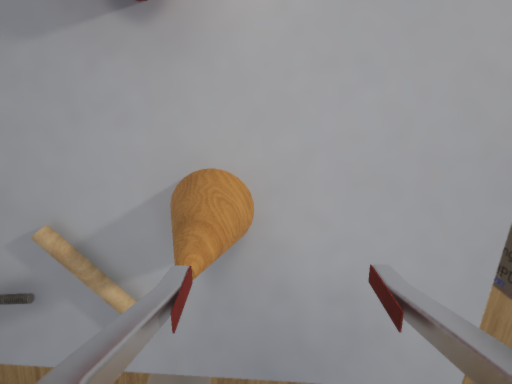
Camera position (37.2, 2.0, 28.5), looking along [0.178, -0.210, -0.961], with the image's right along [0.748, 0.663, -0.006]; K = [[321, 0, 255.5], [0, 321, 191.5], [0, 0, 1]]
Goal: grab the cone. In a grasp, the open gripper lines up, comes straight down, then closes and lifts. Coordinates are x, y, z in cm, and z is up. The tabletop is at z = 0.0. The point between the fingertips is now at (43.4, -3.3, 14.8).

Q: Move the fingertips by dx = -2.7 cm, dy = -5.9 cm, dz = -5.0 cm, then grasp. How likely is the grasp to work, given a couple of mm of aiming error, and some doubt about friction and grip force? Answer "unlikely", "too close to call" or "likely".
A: too close to call

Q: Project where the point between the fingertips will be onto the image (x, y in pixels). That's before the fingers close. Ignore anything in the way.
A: (183, 269)
